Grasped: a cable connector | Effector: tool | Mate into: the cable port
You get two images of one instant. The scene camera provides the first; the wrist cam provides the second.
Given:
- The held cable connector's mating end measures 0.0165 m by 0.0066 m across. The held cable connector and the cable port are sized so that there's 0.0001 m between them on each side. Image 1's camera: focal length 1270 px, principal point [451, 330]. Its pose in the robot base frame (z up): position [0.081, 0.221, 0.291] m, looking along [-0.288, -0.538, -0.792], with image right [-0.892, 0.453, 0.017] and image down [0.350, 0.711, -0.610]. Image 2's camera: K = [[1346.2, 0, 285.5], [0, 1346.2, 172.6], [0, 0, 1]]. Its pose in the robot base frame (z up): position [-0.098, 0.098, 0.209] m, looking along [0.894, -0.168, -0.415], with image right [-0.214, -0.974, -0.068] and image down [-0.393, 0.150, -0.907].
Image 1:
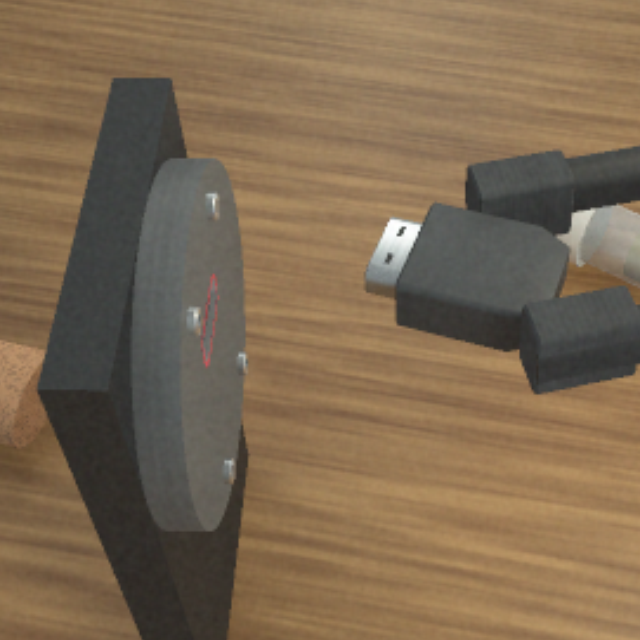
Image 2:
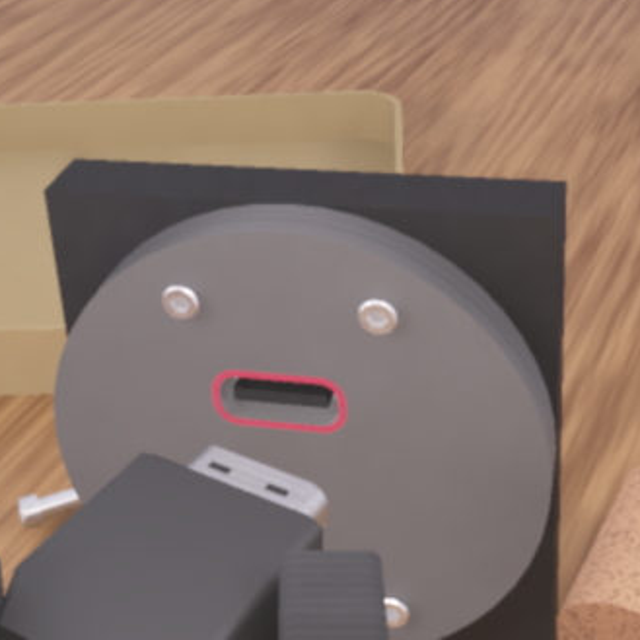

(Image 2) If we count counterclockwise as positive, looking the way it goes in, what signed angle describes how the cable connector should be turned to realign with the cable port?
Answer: 4°
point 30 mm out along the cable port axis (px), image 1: [372, 321]
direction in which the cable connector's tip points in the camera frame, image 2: [0.52, -0.39, 0.76]
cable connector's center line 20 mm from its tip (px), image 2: [157, 600]
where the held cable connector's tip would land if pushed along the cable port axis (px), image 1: [207, 251]
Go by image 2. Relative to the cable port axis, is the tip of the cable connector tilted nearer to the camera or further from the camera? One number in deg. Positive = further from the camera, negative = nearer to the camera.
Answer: -7
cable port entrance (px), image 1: [210, 319]
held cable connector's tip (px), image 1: [378, 253]
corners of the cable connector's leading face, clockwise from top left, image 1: [393, 210], [393, 236], [364, 297], [363, 272]
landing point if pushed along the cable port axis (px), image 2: [327, 338]
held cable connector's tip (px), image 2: [264, 486]
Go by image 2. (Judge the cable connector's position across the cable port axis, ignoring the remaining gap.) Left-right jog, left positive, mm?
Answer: 2.6 mm
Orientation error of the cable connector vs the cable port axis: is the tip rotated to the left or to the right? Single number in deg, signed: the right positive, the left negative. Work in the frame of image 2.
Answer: 15
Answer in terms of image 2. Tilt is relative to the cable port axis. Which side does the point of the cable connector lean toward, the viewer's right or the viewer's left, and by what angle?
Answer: The viewer's right, 15°
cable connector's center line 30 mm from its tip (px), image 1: [538, 291]
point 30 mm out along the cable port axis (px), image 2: [212, 548]
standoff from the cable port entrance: 31.1 mm
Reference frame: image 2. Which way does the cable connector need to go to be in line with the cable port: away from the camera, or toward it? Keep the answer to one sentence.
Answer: It needs to go away from the camera.
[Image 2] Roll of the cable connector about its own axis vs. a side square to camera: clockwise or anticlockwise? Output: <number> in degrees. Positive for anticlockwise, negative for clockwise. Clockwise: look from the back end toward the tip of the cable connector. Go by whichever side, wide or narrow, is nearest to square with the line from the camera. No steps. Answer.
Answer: 33
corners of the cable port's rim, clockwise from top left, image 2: [217, 374], [337, 385], [340, 428], [221, 416]
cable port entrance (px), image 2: [278, 401]
